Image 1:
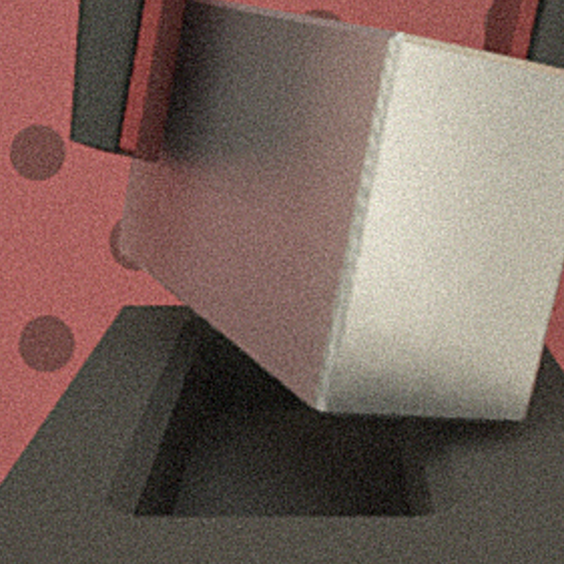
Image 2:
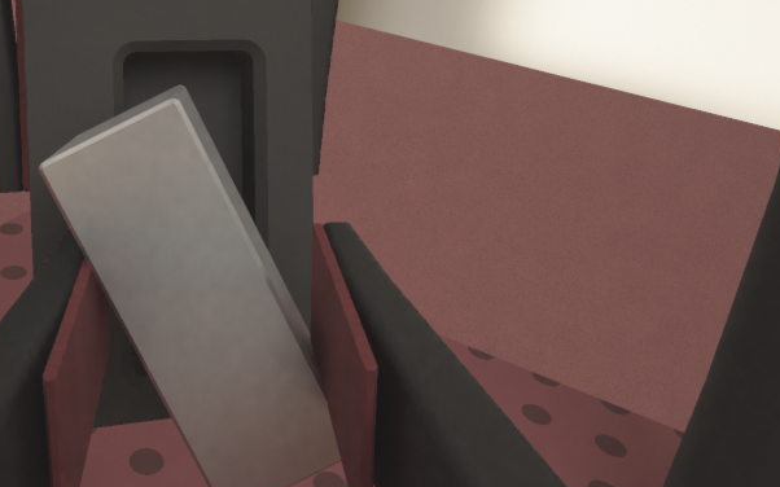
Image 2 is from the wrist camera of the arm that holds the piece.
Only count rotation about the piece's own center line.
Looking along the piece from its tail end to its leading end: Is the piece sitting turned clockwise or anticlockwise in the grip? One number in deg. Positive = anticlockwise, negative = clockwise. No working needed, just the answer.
26
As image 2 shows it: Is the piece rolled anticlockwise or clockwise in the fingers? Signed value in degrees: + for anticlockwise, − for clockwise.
26
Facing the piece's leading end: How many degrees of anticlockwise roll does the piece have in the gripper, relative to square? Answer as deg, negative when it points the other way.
-26
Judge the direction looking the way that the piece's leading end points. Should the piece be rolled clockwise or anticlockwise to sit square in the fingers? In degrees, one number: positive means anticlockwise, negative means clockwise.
-26
